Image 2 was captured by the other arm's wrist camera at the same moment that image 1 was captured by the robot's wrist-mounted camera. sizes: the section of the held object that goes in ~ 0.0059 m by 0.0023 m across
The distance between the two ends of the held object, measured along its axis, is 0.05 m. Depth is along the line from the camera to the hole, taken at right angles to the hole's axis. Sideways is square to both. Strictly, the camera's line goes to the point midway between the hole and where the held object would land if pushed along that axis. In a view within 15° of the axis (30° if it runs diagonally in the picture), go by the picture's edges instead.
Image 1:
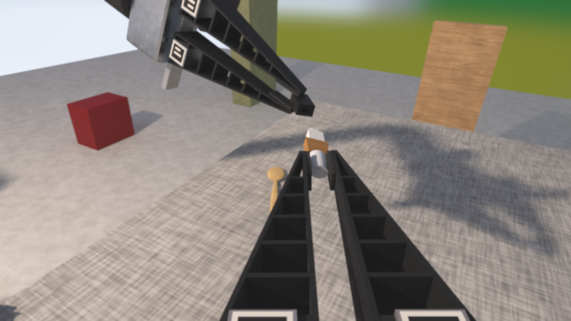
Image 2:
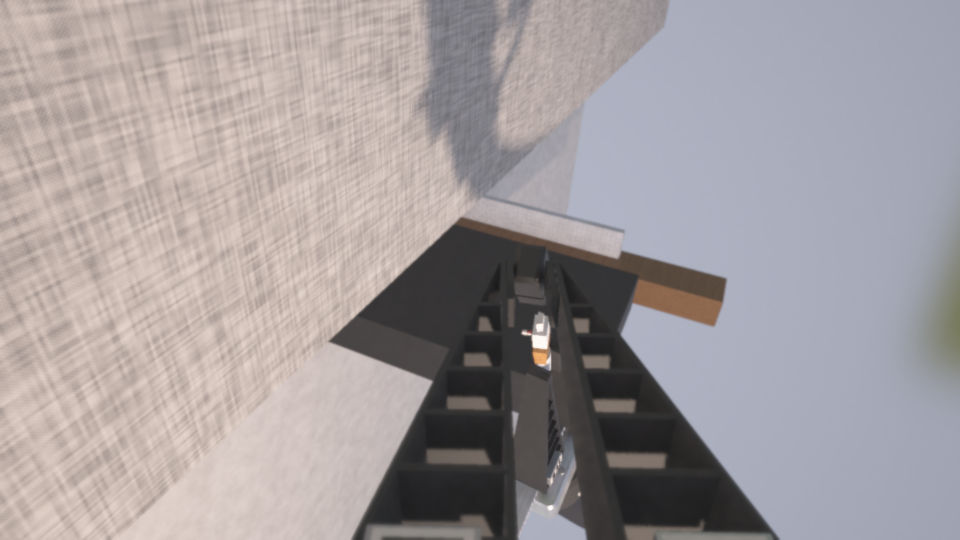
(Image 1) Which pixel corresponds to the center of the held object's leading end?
(313, 130)
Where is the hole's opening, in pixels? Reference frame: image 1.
(305, 110)
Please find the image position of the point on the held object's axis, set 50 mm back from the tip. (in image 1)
(319, 172)
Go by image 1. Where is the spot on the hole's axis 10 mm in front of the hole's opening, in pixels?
(309, 116)
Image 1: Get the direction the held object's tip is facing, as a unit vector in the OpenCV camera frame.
[0.02, -0.50, 0.87]
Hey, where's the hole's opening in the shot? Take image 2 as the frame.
(535, 286)
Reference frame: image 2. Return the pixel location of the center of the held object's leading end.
(540, 318)
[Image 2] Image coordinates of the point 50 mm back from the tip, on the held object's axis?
(543, 366)
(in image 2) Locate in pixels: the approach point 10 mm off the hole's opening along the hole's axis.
(537, 295)
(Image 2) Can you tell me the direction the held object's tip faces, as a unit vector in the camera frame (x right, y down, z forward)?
[-0.12, -0.52, -0.85]
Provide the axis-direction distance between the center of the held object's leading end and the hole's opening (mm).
32.3 mm
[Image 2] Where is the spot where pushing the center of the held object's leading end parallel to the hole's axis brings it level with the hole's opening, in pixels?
(533, 294)
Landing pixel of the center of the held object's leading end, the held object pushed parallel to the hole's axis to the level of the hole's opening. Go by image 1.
(301, 110)
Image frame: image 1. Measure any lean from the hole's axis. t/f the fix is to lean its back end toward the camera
false
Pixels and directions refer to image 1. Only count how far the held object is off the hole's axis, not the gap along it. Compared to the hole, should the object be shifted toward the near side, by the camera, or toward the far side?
Toward the far side, 1.7 mm.
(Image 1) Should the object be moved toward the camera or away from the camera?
away from the camera
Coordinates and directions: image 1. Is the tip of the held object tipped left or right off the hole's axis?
right
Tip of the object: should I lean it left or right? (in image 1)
Left.
